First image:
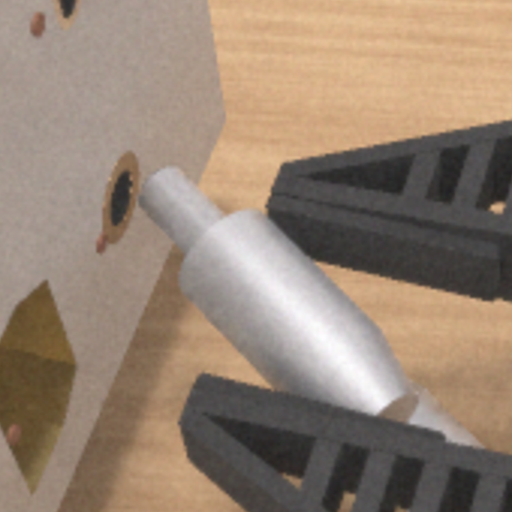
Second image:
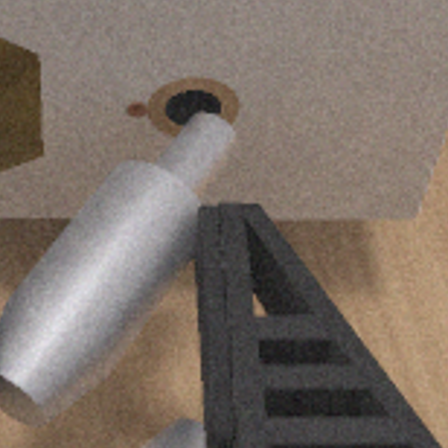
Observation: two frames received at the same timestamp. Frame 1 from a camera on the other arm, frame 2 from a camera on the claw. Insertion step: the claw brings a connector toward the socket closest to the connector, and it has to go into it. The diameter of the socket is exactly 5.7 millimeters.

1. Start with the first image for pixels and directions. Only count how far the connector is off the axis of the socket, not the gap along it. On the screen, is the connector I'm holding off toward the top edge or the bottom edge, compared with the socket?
top
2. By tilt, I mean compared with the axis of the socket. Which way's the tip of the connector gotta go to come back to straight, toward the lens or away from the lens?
Toward
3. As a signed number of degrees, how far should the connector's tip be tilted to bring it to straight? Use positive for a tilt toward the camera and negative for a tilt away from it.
+19°
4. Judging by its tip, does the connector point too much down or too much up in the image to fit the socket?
up
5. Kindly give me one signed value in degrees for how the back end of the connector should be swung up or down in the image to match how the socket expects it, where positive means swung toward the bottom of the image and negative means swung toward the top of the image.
-28°
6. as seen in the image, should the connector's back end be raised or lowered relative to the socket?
it should be raised.
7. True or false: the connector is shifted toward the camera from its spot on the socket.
False
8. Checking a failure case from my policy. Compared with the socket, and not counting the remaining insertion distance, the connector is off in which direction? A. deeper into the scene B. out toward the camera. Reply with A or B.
A
